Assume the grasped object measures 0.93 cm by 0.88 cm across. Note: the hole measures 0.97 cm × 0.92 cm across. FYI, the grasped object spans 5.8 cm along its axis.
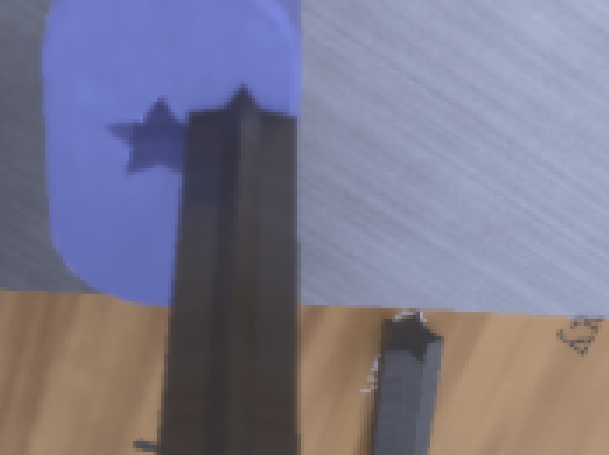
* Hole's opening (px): (160, 142)
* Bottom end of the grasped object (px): (242, 127)
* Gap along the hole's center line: 1.2 mm
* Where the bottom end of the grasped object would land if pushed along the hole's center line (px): (242, 117)
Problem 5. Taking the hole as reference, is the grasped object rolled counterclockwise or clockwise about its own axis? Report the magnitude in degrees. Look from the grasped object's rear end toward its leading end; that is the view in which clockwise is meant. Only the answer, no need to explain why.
0°
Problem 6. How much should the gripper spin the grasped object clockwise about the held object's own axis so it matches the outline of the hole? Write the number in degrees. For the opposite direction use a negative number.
0
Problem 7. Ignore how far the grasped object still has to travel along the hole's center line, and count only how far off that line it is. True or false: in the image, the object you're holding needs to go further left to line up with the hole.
True
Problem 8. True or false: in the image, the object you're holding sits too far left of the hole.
False
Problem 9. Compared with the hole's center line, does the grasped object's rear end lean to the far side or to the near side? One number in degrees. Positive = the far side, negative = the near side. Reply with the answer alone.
-1
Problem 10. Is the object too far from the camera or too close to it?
Too close to the camera, by 3.6 mm.
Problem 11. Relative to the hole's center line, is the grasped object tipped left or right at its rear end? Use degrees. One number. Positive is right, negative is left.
0
